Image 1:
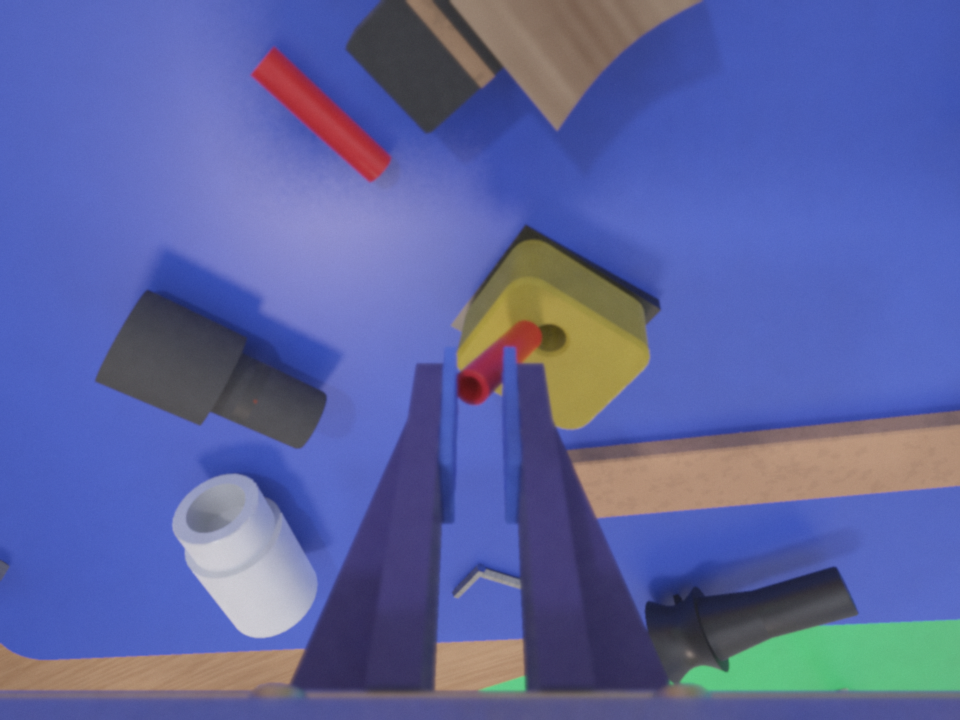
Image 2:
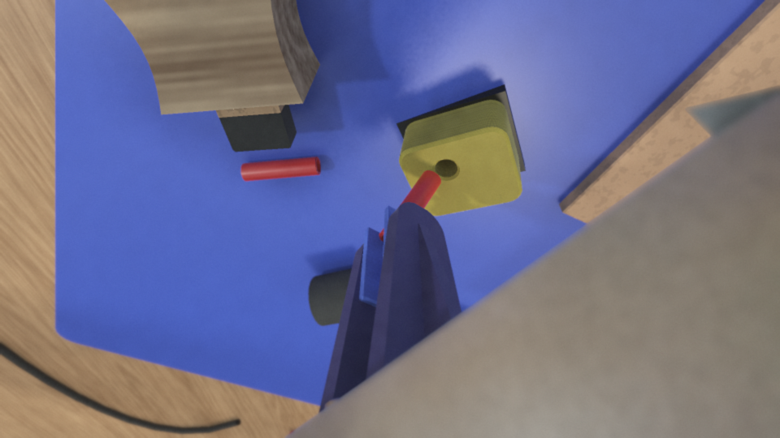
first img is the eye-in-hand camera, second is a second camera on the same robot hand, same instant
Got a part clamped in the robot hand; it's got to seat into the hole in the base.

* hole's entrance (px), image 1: [549, 340]
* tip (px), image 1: [526, 335]
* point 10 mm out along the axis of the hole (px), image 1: [547, 370]
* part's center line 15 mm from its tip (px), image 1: [498, 362]
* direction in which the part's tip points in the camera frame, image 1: [0.40, -0.35, 0.85]
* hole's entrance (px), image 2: [446, 169]
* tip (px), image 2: [431, 178]
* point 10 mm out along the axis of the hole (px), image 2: [444, 190]
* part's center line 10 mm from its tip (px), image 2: [417, 199]
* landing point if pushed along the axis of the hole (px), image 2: [432, 175]
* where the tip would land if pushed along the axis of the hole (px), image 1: [526, 331]

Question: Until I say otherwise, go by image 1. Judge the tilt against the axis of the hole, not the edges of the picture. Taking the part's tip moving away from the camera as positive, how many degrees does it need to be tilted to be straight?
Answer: -13°

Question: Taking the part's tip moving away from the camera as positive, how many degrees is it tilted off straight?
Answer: 13°

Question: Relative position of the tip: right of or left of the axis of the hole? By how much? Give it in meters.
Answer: 0.005 m left

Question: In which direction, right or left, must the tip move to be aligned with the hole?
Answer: right

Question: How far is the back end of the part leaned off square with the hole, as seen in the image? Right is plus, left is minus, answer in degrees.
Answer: -17°

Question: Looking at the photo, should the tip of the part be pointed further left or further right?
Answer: It should be pointed further left.

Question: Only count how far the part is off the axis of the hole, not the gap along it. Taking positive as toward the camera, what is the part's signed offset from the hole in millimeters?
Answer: +2 mm

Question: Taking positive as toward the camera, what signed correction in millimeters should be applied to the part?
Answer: -2 mm
